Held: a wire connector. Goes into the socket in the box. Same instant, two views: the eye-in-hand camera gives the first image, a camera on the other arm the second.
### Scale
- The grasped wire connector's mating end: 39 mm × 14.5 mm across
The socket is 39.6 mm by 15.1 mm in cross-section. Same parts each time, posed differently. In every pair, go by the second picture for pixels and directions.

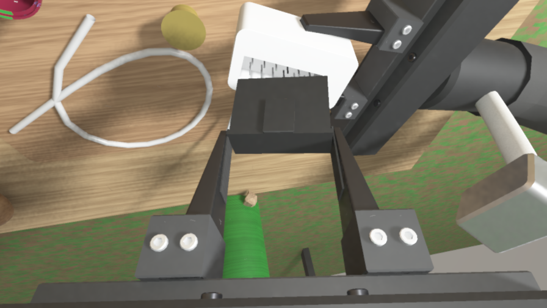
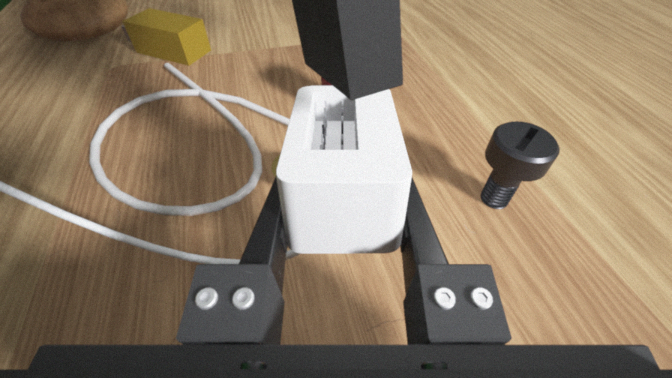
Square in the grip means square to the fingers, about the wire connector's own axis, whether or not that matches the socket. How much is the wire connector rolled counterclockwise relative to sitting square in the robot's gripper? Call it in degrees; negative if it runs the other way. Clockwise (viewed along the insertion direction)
4
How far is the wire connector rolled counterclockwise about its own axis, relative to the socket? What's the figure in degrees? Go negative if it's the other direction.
22
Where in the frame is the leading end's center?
[347, 73]

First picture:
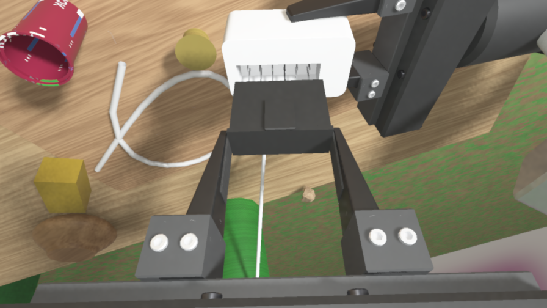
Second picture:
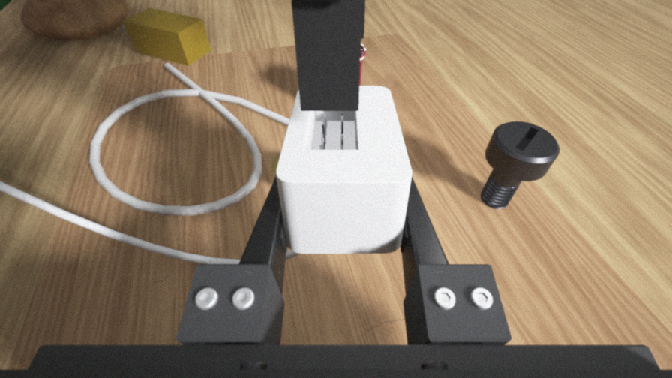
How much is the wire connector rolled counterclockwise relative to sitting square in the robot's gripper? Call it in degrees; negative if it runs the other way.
0
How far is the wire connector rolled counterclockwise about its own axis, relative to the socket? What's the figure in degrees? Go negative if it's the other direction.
0
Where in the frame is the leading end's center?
[332, 82]
